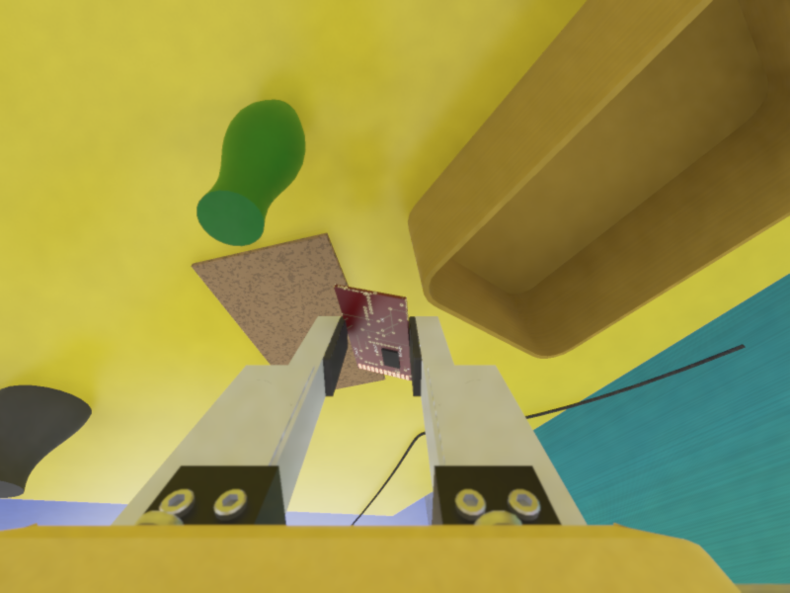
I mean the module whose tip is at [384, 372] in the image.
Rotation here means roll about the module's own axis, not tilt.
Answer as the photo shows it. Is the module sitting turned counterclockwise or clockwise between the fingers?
clockwise

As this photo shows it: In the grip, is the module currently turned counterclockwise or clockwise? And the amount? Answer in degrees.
clockwise, 18 degrees
